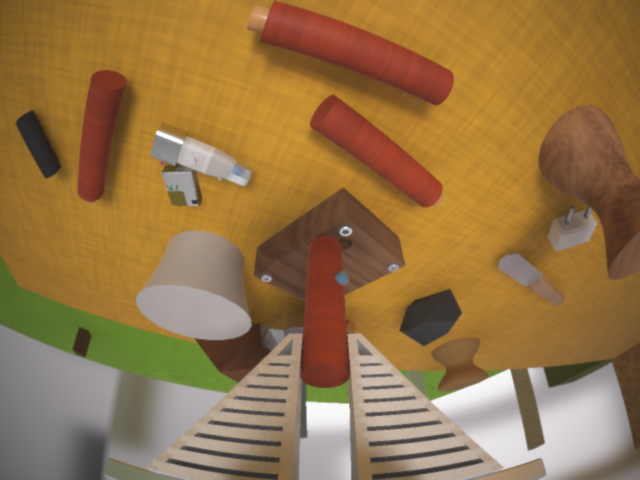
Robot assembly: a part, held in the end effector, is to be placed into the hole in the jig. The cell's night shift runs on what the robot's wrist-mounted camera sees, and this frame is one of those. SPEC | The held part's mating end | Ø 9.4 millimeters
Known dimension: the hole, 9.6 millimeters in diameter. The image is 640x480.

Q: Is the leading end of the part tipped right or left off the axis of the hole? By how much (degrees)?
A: 1° right
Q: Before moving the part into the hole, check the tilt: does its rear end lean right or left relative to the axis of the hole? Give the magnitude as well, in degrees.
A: 1° left
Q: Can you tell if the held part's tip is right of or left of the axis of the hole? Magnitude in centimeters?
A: 0.88 cm left
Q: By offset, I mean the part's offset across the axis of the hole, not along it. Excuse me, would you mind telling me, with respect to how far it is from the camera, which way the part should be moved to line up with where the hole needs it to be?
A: Farther from the camera
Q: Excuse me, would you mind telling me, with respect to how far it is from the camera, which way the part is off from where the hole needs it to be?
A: Too near the camera
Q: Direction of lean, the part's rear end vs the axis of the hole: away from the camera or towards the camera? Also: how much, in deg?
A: 15° towards
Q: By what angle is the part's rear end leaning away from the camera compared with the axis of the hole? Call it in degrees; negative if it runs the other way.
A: -15
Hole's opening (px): x=342, y=245
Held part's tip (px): x=325, y=242
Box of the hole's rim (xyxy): [333, 239, 351, 250]
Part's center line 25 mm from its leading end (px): x=325, y=275
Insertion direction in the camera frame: [-0.04, -0.76, 0.65]
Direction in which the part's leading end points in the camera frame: [0.00, -0.57, 0.82]
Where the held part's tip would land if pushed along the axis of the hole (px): x=324, y=240
